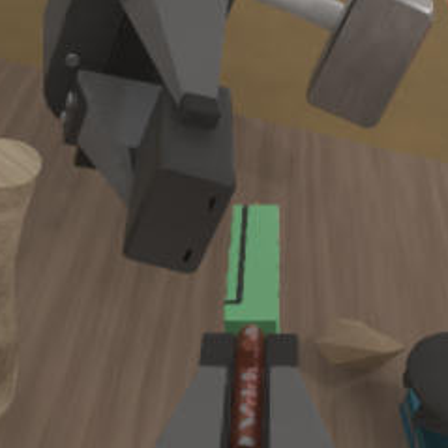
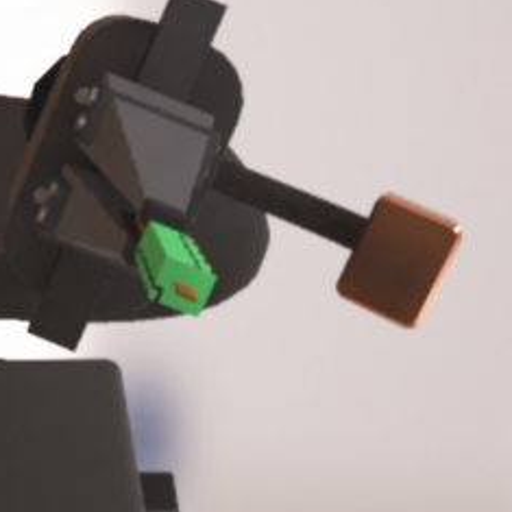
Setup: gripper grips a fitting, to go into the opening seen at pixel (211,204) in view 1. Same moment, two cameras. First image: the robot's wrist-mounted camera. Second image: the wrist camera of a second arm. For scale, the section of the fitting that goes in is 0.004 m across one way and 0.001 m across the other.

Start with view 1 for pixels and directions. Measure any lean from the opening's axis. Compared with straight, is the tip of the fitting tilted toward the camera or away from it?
The tip is tilted 2° away from the camera.
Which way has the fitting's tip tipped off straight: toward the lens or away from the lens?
Away from the lens, by 2°.
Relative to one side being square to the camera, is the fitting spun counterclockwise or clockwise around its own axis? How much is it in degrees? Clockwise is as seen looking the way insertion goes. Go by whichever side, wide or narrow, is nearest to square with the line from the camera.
Can't tell exactly from this view: probably between 3 degrees clockwise and 31 degrees counterclockwise. A closer look or another angle would help.
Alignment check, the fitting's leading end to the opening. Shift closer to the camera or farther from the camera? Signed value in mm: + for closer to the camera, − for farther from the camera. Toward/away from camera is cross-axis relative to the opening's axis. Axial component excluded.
-20.3
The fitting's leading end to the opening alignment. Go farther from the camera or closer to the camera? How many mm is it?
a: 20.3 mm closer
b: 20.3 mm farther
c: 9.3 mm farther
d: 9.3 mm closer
b
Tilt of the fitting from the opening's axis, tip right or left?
Right
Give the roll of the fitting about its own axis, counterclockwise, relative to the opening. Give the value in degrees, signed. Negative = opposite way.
23
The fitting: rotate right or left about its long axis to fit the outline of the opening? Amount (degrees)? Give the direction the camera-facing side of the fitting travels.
Right, 23 degrees
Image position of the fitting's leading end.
(256, 209)
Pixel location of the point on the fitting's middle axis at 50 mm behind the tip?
(246, 432)
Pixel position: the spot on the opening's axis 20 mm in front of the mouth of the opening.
(211, 262)
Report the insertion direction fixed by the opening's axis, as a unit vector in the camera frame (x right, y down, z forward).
[-0.06, -0.44, 0.90]
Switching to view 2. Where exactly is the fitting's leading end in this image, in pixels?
(187, 297)
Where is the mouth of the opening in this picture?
(69, 379)
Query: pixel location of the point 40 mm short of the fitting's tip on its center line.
(158, 237)
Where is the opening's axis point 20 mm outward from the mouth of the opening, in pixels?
(66, 321)
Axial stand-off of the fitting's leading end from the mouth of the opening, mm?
27.7 mm
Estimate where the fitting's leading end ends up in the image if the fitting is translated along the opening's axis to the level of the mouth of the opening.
(216, 373)
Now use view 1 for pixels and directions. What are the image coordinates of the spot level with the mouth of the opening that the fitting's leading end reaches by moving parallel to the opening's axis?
(250, 132)
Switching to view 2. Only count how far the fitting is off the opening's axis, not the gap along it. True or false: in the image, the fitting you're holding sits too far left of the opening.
False
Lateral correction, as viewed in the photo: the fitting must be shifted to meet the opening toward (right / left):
Left
